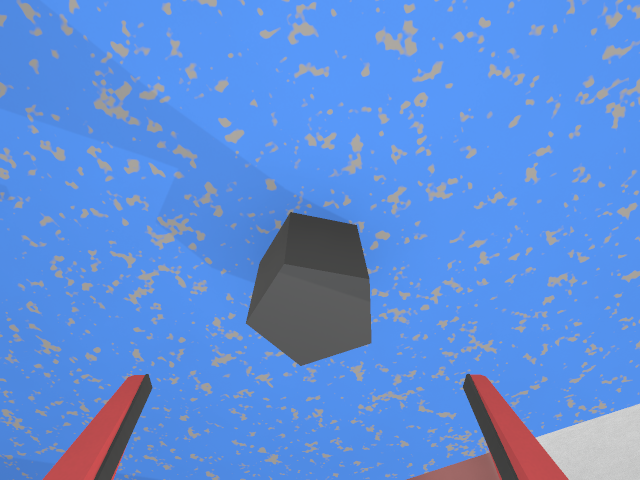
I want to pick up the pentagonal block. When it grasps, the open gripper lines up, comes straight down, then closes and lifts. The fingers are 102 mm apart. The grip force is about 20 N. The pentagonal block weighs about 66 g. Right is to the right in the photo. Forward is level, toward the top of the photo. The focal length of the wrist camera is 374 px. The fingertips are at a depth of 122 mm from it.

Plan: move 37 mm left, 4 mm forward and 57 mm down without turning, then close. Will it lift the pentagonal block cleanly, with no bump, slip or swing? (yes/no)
no

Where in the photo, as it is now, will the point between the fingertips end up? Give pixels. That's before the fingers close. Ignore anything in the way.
[228, 273]

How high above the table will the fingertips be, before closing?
12 mm

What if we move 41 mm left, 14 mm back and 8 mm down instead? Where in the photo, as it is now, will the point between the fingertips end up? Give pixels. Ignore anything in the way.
[195, 391]

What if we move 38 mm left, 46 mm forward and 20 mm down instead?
[187, 227]

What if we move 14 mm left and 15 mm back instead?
[268, 411]
